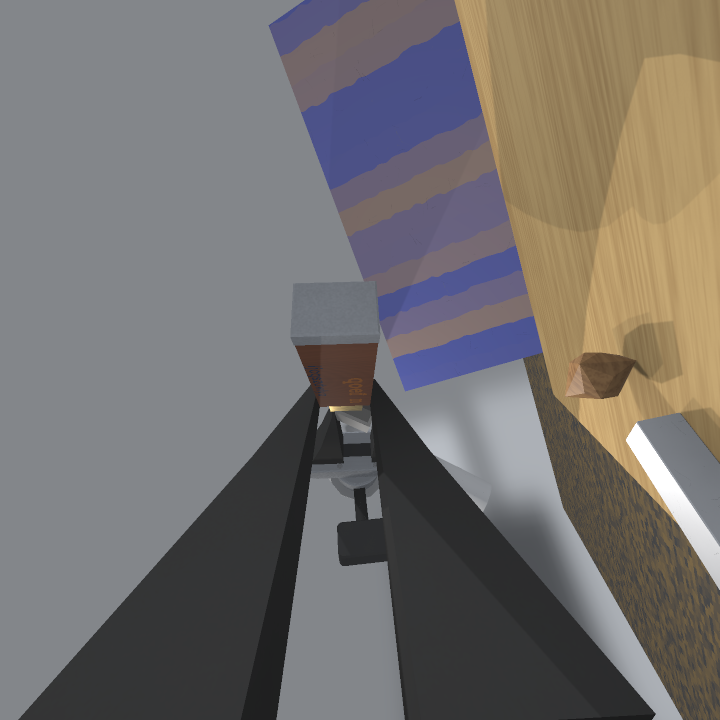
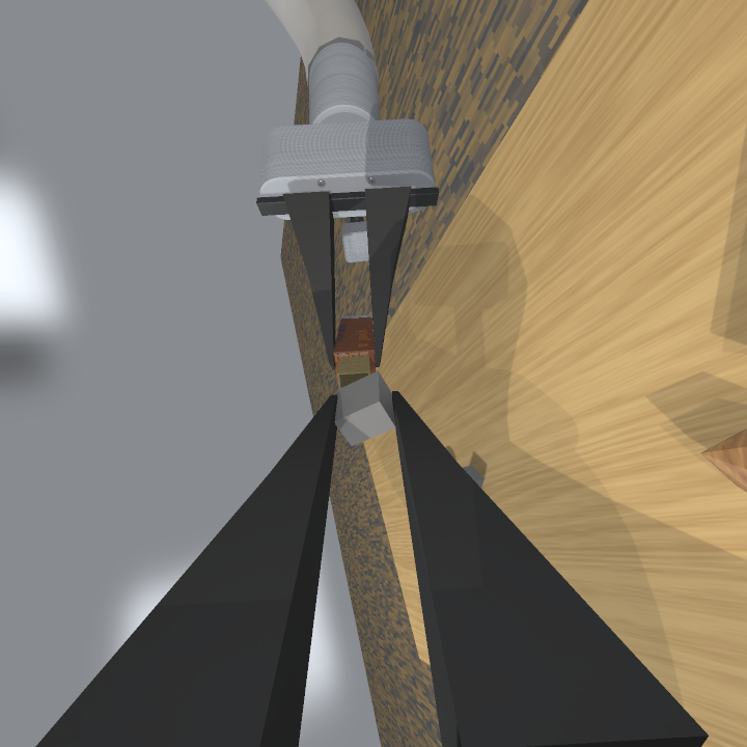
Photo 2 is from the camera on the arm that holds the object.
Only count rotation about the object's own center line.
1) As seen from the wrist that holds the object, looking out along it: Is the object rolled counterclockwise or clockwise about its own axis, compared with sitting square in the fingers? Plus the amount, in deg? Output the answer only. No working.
Counterclockwise, 25.2°
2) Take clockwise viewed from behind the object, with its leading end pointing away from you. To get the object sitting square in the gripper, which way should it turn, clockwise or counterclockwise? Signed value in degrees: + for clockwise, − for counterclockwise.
25.2
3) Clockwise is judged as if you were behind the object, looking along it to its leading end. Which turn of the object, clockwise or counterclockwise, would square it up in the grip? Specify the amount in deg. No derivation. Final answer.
Clockwise, 25.2°
